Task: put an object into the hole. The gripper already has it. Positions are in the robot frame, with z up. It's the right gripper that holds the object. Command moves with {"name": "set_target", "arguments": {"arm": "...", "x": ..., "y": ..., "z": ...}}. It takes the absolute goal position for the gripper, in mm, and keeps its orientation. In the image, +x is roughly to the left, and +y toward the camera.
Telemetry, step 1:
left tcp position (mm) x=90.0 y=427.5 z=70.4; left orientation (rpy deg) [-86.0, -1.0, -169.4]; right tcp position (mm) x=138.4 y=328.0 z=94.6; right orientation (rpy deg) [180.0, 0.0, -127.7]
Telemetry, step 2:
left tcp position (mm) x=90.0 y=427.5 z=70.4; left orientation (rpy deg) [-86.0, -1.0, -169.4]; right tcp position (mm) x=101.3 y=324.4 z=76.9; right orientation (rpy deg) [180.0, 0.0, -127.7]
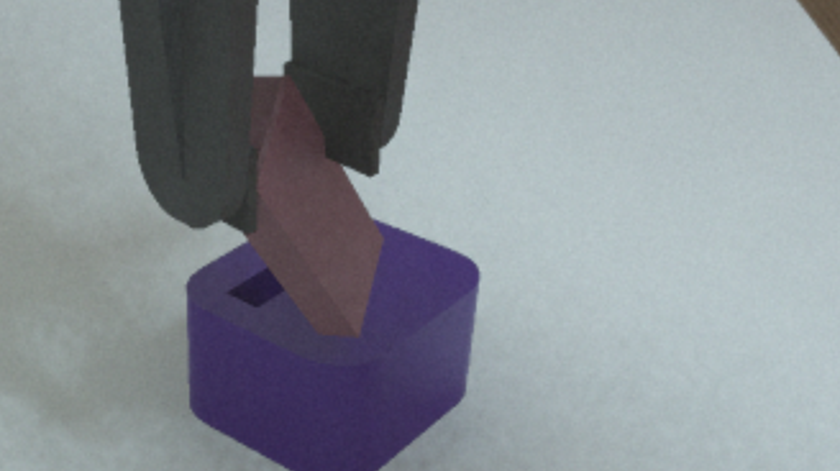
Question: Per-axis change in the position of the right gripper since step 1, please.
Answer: x=-37.1 y=-3.6 z=-17.7
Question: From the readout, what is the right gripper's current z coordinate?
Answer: 76.9
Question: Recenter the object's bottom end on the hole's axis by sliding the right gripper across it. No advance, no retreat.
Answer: {"name": "set_target", "arguments": {"arm": "right", "x": 119.7, "y": 305.2, "z": 76.9}}
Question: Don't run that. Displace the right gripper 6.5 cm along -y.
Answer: {"name": "set_target", "arguments": {"arm": "right", "x": 101.3, "y": 259.4, "z": 76.9}}
